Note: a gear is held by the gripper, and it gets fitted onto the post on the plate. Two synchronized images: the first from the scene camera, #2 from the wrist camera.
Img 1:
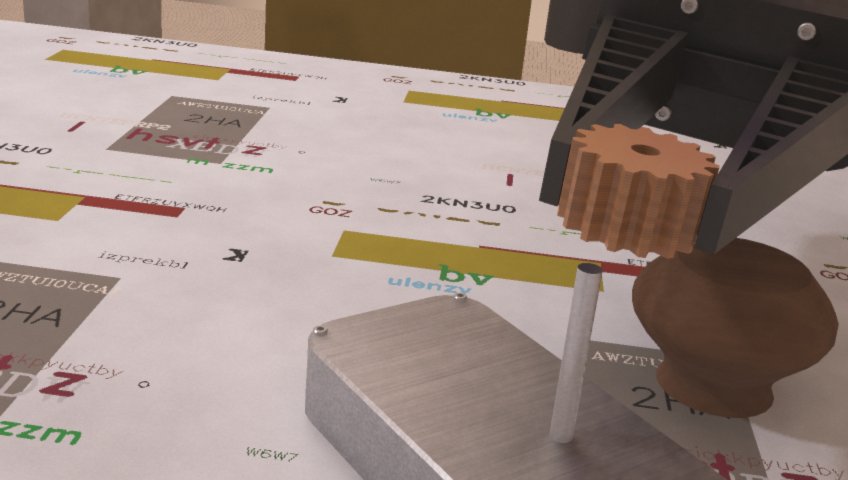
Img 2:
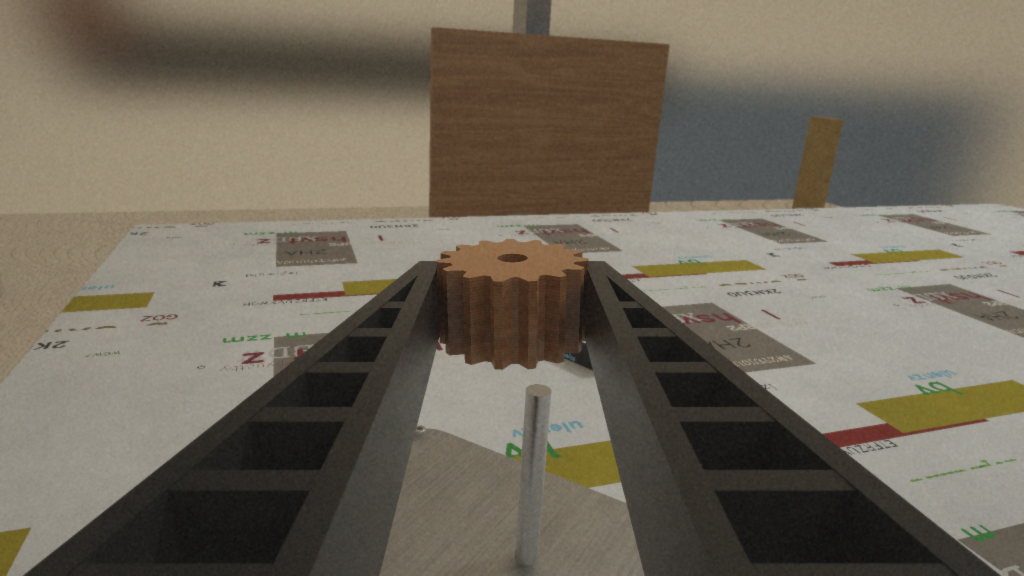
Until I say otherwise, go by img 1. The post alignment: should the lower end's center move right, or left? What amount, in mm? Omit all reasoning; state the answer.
6.0 mm left
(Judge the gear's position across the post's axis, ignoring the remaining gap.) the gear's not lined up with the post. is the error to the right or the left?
to the right
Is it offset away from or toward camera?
Toward
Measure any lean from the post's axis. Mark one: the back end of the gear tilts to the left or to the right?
right
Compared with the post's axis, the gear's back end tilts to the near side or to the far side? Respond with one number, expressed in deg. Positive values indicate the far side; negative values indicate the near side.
-1
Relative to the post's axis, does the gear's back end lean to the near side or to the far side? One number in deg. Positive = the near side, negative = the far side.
+1
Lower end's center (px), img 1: [627, 225]
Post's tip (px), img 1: [590, 268]
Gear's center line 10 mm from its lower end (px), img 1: [638, 181]
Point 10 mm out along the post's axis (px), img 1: [597, 225]
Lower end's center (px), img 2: [512, 337]
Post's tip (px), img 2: [538, 390]
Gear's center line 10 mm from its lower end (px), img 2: [512, 291]
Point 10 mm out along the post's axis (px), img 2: [541, 346]
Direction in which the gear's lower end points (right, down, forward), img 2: [0.00, 0.95, 0.32]
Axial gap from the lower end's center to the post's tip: 11.7 mm
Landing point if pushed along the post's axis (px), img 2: [509, 388]
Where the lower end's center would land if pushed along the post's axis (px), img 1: [617, 275]
